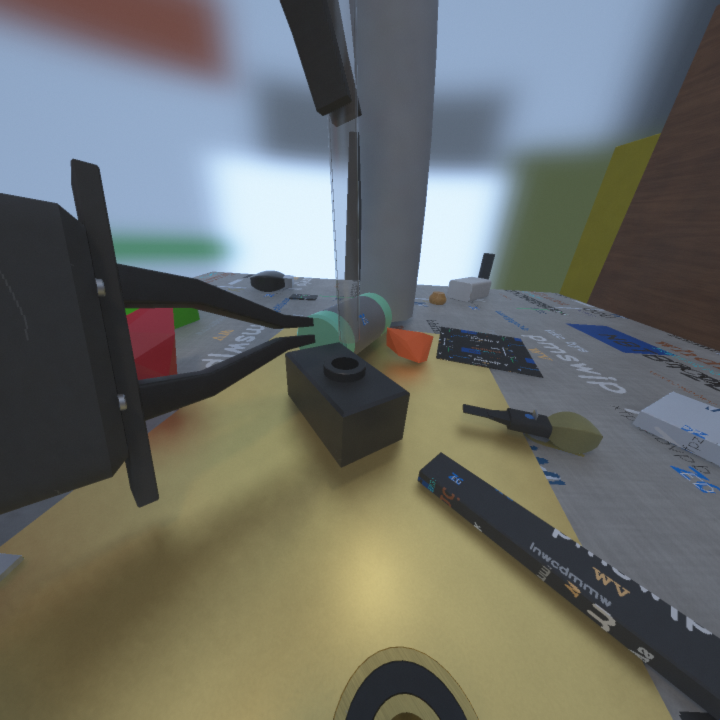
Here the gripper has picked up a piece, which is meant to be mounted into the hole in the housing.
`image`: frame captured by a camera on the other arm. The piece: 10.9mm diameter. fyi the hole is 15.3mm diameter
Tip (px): [349, 338]
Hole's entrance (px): [345, 363]
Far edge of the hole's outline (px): [345, 357]
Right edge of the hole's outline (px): [358, 363]
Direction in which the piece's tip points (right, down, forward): [0.01, 0.85, 0.52]
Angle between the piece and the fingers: 18°
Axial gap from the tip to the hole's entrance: 15 mm
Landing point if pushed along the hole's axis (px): [348, 364]
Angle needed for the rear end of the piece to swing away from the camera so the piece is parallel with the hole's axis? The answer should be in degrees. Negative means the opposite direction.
5
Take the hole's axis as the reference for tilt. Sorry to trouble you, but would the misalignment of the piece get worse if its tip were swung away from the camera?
Yes
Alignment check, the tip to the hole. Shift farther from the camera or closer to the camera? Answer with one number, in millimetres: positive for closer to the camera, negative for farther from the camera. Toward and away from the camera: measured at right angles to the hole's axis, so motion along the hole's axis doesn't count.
-1
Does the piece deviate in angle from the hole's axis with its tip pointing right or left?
Right
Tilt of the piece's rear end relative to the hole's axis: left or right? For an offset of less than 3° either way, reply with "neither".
Left
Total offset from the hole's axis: 2 mm
